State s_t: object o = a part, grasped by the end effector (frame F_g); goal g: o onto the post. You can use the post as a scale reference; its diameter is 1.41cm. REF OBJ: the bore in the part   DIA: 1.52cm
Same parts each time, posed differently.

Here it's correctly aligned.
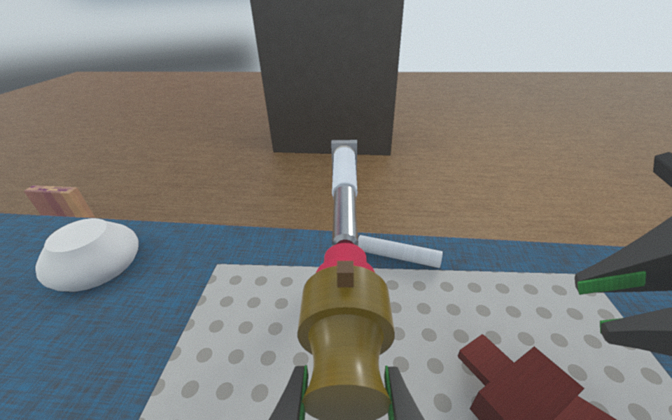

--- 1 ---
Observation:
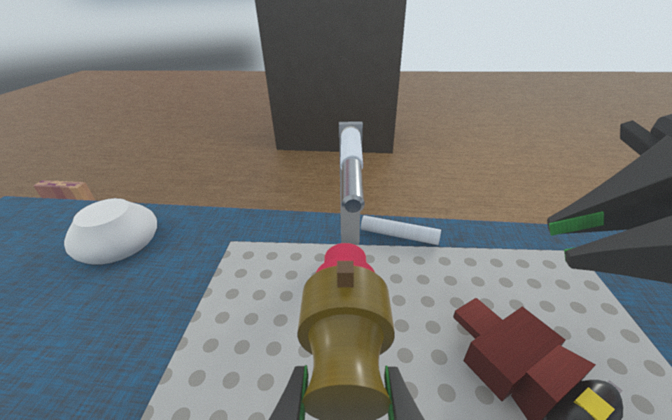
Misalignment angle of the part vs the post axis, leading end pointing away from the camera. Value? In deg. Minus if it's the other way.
0
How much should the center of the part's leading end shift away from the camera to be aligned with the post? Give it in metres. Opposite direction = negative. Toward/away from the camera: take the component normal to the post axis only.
-0.003
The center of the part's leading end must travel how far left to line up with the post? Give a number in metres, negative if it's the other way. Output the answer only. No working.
-0.005
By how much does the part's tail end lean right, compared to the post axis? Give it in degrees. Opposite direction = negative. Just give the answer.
0
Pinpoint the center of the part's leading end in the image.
(345, 258)
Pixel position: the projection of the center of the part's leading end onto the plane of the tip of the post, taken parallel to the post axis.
(345, 210)

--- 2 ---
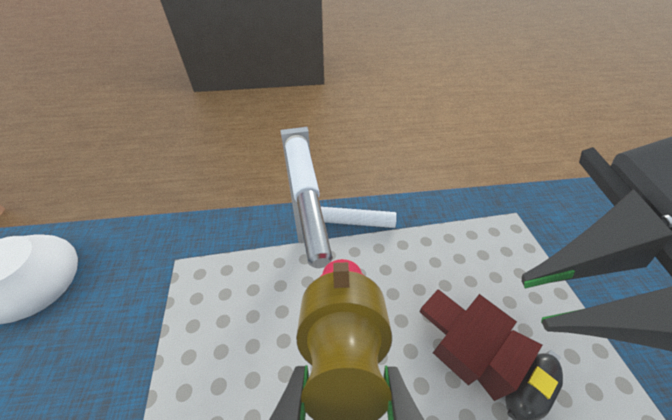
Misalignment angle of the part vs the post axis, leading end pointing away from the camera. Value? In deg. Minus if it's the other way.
27
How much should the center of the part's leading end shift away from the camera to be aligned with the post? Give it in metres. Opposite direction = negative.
0.001
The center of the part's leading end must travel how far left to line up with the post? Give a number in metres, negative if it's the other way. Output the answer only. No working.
0.009
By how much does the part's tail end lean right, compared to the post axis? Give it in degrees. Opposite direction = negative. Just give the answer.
-8
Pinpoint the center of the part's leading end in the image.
(342, 275)
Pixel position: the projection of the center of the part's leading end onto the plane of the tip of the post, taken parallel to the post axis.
(337, 258)

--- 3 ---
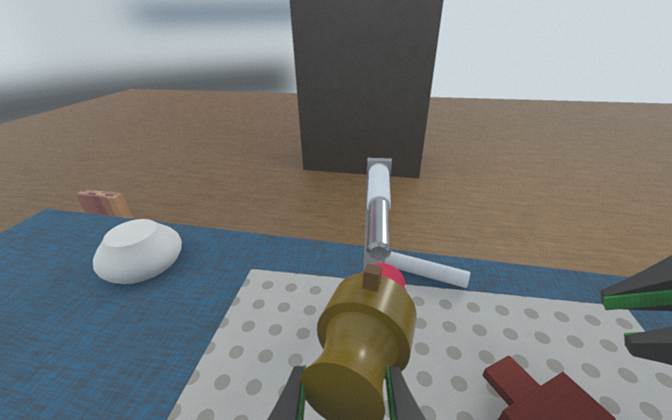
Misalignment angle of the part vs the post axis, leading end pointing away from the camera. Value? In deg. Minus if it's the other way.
10
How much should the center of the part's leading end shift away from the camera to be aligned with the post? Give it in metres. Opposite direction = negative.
-0.001
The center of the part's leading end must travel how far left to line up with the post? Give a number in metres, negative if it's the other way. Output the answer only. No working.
0.003
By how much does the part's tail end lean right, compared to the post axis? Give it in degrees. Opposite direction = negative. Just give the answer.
-13
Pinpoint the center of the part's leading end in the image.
(384, 280)
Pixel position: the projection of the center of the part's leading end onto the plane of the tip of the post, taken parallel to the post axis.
(383, 254)

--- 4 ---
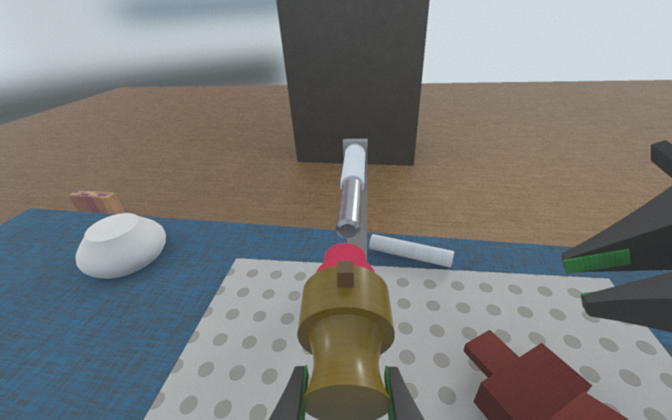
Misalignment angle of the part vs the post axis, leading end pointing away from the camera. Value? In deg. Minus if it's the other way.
-2
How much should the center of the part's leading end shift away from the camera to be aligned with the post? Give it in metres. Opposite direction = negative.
0.000
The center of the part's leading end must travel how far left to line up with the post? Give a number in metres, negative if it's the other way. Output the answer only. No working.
0.000
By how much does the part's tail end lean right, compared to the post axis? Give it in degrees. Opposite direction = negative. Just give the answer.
4
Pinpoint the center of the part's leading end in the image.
(345, 258)
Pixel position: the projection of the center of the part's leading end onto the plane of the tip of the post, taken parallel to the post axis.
(347, 231)

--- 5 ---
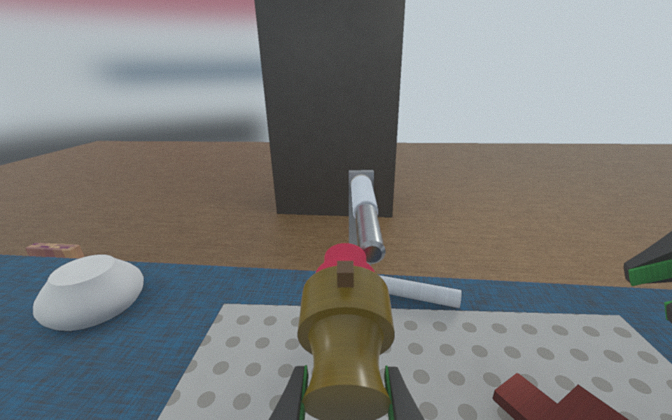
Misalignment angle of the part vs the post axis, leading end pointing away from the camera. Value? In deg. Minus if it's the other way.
-12
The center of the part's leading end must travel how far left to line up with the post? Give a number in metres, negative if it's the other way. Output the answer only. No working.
-0.014
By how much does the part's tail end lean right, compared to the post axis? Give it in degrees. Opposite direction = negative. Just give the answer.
-1
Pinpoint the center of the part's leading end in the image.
(345, 258)
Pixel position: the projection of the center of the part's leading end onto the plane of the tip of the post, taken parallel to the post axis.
(345, 255)

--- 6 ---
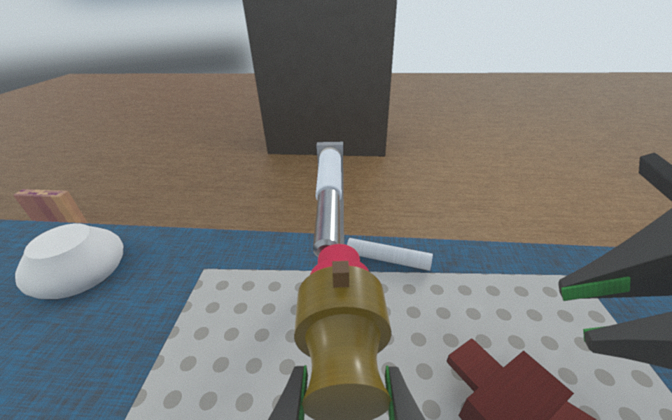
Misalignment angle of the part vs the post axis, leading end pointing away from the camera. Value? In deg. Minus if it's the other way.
1
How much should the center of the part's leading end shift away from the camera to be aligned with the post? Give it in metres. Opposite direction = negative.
-0.002
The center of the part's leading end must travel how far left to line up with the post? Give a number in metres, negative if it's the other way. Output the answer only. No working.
0.006
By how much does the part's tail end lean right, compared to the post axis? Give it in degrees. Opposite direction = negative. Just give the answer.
2
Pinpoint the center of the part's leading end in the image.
(338, 259)
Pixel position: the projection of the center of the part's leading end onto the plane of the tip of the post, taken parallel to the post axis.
(338, 254)
